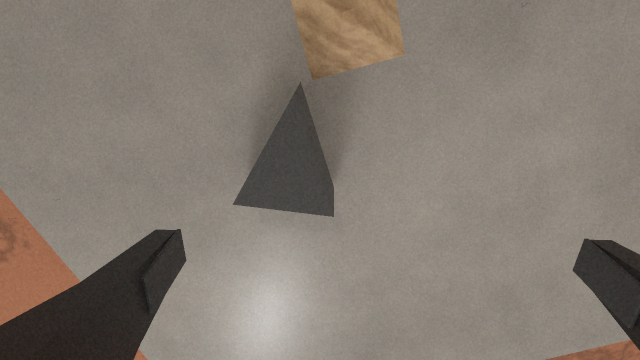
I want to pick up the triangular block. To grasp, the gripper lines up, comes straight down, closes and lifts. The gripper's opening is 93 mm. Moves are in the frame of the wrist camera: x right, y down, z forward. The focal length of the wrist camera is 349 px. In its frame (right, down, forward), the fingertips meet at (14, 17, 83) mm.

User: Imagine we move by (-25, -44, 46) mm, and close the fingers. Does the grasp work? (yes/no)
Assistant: yes

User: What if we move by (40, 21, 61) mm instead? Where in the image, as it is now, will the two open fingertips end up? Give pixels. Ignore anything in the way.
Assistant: (337, 267) and (565, 273)
